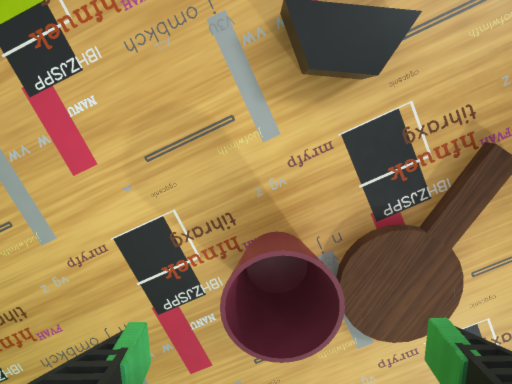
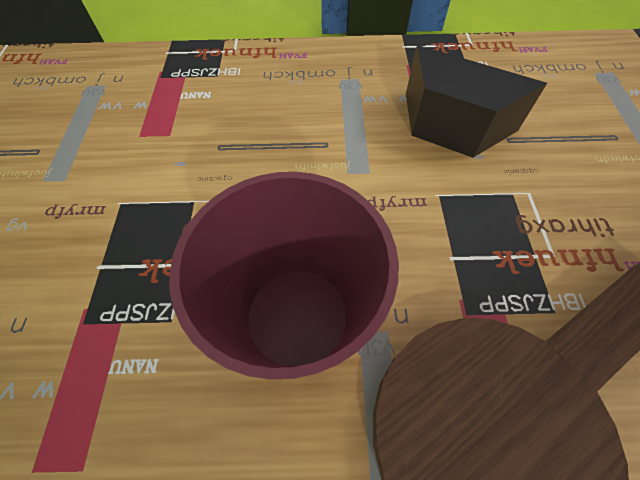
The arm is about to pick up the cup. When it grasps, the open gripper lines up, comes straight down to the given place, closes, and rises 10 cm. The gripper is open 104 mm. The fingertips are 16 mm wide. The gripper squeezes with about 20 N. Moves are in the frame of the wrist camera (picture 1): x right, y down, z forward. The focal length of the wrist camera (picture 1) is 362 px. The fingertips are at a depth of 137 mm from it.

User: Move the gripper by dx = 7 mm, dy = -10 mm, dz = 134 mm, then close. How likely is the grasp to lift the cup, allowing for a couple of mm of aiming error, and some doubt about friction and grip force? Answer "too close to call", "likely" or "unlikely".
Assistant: likely

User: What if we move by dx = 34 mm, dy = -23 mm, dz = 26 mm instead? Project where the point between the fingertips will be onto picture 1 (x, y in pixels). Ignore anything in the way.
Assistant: [358, 265]

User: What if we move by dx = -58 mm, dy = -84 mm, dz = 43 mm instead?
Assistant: [162, 135]

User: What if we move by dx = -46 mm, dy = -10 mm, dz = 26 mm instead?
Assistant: [180, 295]

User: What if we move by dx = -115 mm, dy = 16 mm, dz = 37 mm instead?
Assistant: [40, 343]
